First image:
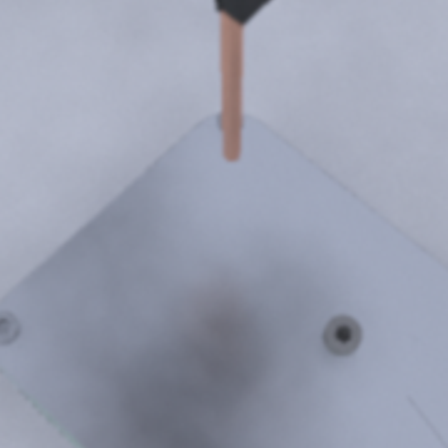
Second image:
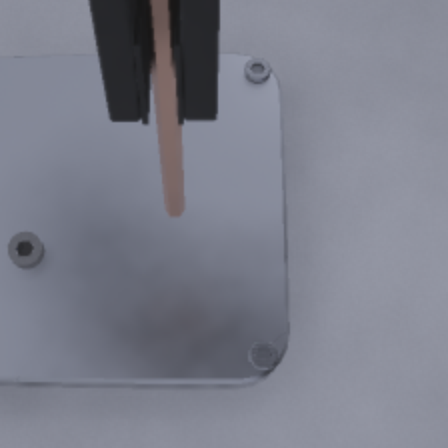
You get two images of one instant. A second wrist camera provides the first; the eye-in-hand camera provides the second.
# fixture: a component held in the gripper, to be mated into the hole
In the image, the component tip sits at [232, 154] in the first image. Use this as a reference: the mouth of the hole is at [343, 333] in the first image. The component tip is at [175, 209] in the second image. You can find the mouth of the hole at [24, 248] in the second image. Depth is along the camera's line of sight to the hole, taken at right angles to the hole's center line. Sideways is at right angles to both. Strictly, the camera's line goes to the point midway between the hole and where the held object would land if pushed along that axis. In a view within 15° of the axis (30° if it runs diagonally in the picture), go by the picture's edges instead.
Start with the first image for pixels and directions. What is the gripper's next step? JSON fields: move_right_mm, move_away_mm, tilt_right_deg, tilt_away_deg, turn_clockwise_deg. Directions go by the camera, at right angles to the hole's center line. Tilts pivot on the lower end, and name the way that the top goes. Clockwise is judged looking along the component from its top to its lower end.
{"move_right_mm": 28.1, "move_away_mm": -15.1, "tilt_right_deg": 2, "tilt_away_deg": 3, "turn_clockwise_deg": 0}

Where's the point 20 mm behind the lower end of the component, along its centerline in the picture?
[232, 91]

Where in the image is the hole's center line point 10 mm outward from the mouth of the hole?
[353, 317]

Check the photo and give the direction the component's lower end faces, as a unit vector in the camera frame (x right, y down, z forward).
[-0.05, 0.46, 0.89]

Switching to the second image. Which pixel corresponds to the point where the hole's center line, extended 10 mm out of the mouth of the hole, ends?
[13, 233]

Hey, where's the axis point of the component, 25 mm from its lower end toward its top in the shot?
[170, 142]

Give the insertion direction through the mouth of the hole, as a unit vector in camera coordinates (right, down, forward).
[0.00, 0.25, 0.97]

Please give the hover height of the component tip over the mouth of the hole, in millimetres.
28.6 mm

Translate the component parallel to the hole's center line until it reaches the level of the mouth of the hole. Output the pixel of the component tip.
[180, 255]

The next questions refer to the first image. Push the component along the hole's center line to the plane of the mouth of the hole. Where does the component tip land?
[226, 223]
